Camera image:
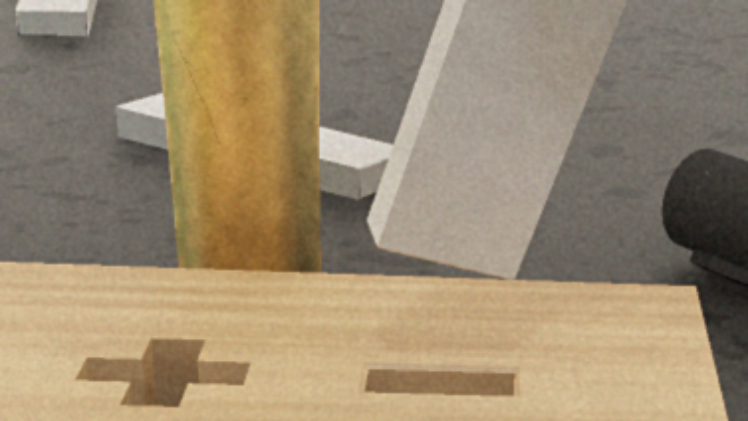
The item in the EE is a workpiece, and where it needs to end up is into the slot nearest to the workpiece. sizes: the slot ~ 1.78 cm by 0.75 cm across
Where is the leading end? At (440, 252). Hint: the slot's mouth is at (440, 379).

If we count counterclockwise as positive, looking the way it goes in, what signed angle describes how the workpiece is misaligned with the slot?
15°
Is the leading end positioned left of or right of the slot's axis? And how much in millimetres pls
left, 0.1 mm
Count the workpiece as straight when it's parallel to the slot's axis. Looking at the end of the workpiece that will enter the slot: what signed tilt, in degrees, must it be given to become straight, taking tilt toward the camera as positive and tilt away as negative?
3°
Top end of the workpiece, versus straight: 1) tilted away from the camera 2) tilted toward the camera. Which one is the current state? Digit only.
2
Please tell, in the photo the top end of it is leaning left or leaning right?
right
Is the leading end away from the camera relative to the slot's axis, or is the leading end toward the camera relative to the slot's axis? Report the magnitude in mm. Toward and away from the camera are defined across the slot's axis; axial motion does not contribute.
away, 0.1 mm
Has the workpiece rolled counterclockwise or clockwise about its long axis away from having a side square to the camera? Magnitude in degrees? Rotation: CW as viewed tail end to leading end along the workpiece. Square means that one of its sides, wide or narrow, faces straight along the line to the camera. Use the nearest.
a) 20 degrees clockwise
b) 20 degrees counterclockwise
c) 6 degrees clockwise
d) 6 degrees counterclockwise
b
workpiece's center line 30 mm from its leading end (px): (530, 13)
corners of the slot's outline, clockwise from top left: (368, 364), (514, 368), (514, 394), (363, 390)
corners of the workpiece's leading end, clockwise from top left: (366, 222), (500, 255), (513, 282), (376, 249)
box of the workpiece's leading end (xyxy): [366, 222, 513, 282]
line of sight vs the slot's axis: 65 degrees
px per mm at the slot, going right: 8.3
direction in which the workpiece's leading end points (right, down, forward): [-0.39, 0.81, 0.45]
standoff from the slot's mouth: 16.1 mm
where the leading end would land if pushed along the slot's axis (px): (439, 378)
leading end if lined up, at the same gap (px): (441, 253)
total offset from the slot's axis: 0.1 mm
